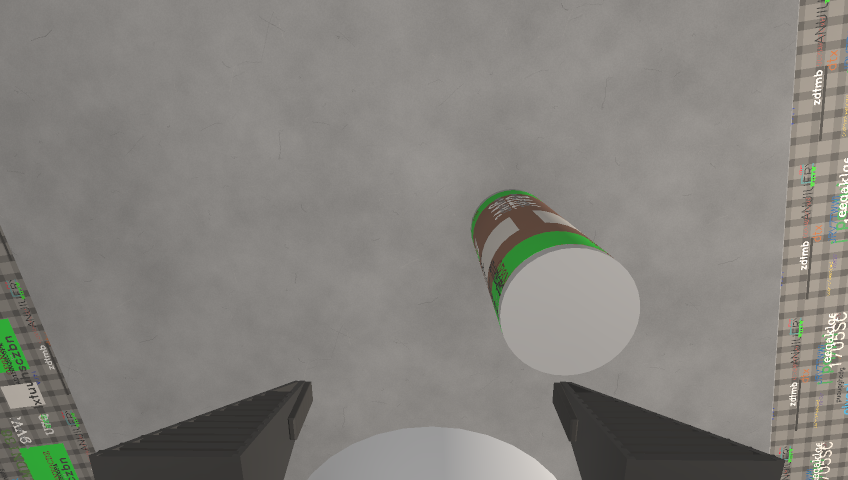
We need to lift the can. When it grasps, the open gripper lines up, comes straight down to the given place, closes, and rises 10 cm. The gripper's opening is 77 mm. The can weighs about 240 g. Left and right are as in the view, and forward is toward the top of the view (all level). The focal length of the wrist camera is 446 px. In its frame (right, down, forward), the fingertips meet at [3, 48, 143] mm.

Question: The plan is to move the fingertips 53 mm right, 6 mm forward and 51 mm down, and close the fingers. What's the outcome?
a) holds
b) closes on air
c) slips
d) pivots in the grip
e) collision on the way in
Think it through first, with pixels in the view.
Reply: Open fingertips: [465, 307] and [647, 307]
Their height above the table: 115 mm
Way in: clear.
The fingers overlap it by 19 mm from their tips.
Width at the pads: 52 mm
Once gripped, the pads press on it about 5° from head-on.
Weight: about 240 g
Center of mass: [531, 259], 6 mm horizontally from the middle of where it's gripped
The pads can hold that.
Answer: a

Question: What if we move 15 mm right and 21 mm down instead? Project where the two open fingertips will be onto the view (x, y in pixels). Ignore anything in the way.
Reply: [368, 357] and [579, 357]

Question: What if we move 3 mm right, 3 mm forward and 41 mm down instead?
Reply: [345, 324] and [533, 324]

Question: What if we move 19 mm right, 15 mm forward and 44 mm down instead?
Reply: [383, 294] and [573, 294]

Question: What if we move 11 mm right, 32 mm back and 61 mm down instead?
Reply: [374, 373] and [537, 373]

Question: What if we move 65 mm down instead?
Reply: [348, 307] and [515, 307]

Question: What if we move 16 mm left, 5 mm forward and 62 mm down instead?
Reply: [312, 299] and [481, 299]

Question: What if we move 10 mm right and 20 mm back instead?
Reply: [347, 442] and [578, 443]

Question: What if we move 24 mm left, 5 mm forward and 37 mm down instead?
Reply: [274, 324] and [467, 324]
